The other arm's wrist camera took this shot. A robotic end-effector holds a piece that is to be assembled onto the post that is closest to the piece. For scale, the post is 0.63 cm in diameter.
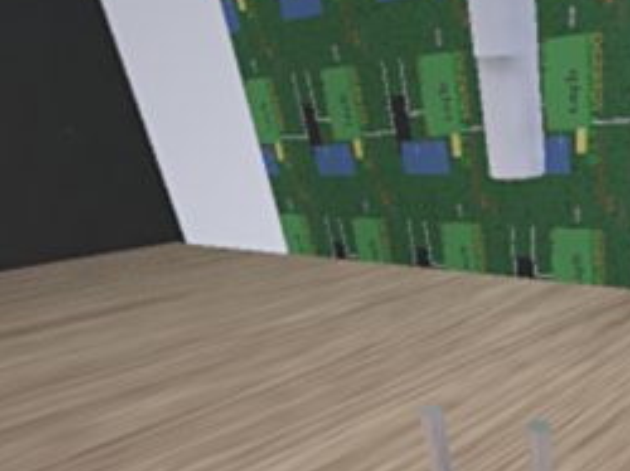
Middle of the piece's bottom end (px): x=517, y=174
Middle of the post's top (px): x=538, y=426
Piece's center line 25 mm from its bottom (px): x=503, y=15
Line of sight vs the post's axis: 64.4°
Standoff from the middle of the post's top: 57.0 mm
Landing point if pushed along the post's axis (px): x=536, y=430
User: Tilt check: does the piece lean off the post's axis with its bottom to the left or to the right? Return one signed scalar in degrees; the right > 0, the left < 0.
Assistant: 1.1
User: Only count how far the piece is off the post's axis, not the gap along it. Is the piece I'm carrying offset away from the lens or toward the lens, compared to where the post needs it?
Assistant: It's offset toward the lens.
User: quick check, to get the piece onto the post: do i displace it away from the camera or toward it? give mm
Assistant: away from the camera, 2.2 mm
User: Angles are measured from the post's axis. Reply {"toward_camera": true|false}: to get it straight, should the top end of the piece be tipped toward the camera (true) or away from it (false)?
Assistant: {"toward_camera": false}
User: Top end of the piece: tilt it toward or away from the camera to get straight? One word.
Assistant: away
